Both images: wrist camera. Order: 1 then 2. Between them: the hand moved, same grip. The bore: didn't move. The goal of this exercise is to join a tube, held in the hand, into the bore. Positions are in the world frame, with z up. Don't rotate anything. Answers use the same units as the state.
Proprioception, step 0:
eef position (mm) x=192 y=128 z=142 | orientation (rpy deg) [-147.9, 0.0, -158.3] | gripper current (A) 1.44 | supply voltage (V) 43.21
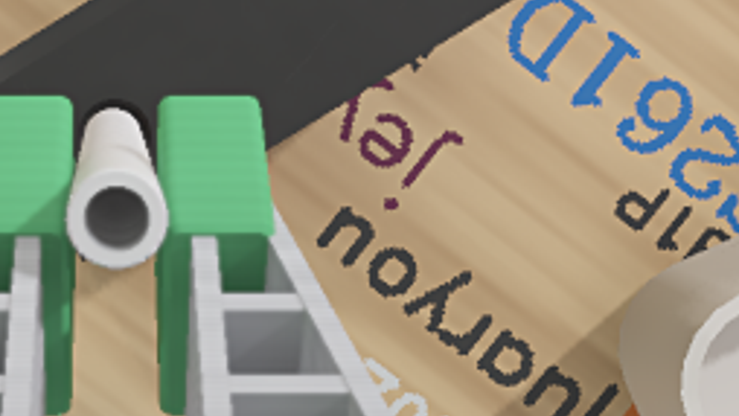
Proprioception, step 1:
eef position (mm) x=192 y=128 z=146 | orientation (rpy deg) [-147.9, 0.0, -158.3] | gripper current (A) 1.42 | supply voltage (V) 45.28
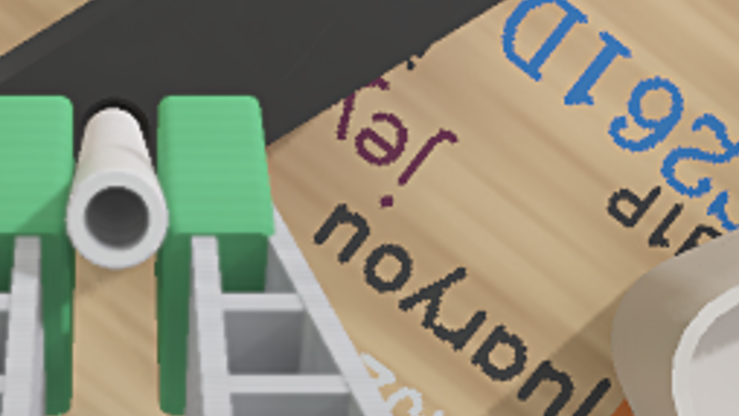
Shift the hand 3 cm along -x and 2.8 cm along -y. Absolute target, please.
x=162 y=100 z=146
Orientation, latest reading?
[-147.9, 0.0, -158.3]
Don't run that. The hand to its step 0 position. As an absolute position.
x=192 y=128 z=142
